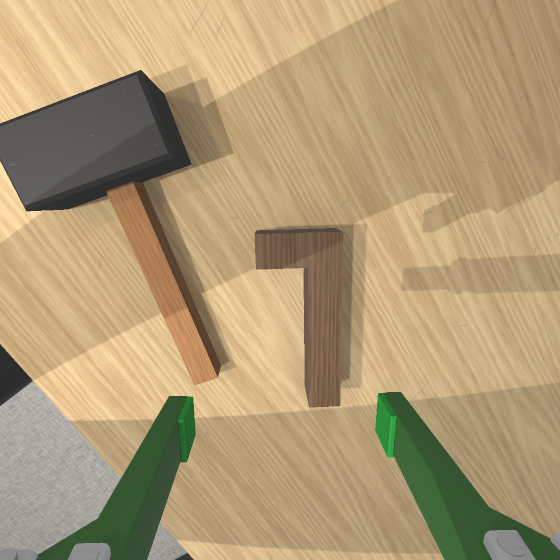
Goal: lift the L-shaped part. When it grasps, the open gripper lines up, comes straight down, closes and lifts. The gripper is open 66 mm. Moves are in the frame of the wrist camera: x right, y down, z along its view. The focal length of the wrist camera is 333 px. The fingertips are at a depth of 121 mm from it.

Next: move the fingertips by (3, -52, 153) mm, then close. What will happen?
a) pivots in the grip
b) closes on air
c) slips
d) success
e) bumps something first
e

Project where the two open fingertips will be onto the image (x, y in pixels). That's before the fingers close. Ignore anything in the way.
(246, 275) and (326, 275)

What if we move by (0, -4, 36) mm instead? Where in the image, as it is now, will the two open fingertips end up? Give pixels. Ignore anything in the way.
(214, 375) and (354, 373)

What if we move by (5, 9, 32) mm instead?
(224, 406) and (367, 404)

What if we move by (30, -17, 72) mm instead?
(279, 334) and (392, 332)

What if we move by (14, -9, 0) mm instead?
(233, 390) and (413, 387)
